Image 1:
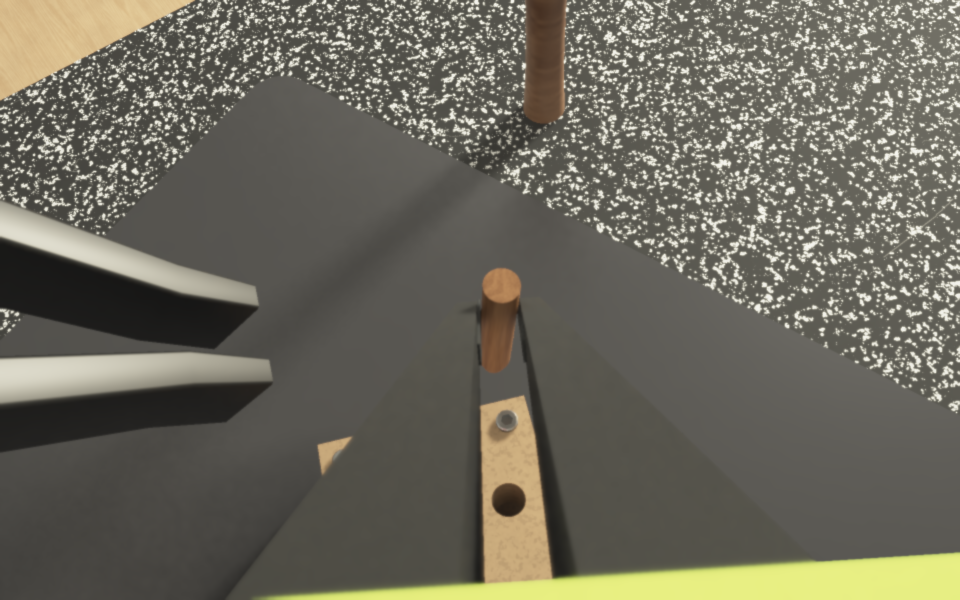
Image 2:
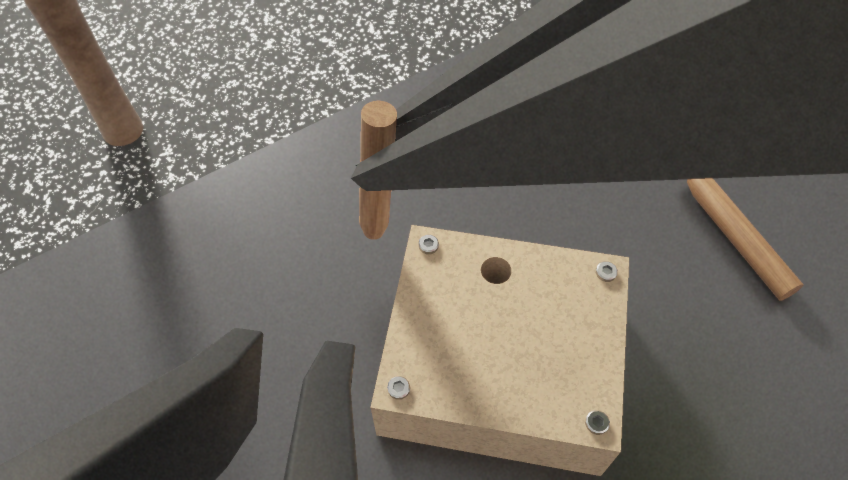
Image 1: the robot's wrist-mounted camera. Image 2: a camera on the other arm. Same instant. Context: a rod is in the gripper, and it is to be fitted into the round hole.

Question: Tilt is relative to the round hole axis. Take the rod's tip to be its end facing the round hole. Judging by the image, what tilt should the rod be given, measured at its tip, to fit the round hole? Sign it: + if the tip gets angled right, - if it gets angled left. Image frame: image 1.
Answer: 4.0°
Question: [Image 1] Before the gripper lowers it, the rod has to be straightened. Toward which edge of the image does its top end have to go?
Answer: Left
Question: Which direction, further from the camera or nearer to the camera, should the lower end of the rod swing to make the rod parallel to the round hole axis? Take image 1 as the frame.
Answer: nearer
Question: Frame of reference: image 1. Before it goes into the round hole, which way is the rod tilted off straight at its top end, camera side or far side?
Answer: Camera side
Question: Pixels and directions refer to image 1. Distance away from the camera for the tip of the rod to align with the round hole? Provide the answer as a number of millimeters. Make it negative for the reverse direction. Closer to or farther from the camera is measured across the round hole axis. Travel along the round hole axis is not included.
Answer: -32.8
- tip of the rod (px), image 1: [493, 363]
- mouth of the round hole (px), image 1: [508, 499]
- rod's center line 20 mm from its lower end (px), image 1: [496, 331]
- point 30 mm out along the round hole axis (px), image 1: [505, 458]
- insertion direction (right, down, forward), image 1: [0.05, 0.47, 0.88]
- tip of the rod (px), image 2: [373, 231]
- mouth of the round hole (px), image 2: [496, 270]
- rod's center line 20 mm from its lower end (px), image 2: [375, 183]
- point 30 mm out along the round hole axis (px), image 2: [506, 203]
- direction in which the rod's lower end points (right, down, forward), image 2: [-0.08, 0.55, 0.83]
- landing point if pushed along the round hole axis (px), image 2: [374, 236]
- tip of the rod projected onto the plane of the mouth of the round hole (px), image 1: [494, 367]
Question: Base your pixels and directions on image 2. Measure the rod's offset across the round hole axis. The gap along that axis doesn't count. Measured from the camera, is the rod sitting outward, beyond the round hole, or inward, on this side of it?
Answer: Outward
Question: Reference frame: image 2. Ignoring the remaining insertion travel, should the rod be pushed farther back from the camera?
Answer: No.
